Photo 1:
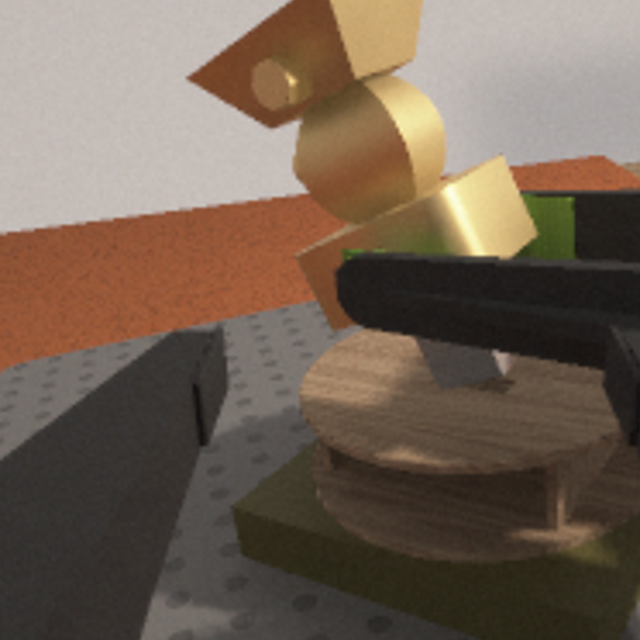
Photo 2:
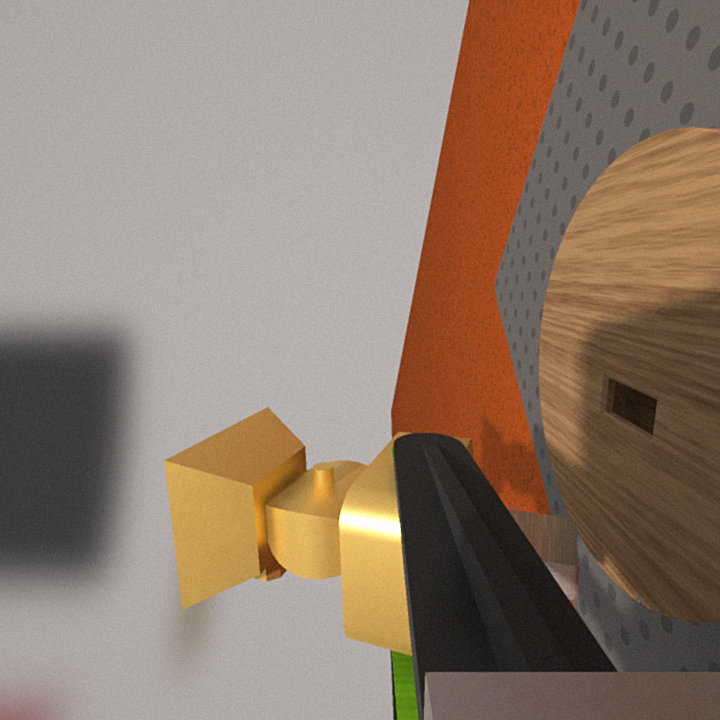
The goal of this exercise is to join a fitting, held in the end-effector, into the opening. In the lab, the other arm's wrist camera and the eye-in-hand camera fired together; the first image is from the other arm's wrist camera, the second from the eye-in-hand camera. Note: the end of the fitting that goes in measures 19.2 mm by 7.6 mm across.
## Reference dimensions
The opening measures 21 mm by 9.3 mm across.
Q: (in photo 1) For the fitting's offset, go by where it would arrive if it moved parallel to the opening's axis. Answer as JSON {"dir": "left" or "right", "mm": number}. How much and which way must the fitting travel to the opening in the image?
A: {"dir": "left", "mm": 0.7}
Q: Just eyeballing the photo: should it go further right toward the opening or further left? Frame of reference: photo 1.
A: It should go further left.
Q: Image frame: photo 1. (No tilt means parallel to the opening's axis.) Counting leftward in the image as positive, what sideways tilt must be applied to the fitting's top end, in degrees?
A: -20°
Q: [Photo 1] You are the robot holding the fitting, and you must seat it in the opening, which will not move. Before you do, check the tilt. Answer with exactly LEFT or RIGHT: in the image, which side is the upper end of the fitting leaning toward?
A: LEFT
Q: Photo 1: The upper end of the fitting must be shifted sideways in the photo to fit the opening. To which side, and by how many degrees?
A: Right, 20°
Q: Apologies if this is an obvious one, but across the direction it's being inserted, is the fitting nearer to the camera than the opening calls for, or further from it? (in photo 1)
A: nearer
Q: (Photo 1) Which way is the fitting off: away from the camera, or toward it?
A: toward
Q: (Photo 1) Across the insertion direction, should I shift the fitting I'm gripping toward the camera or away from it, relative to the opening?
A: I should shift it away from the camera.
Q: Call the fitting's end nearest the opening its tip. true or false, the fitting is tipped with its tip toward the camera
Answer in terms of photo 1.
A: true
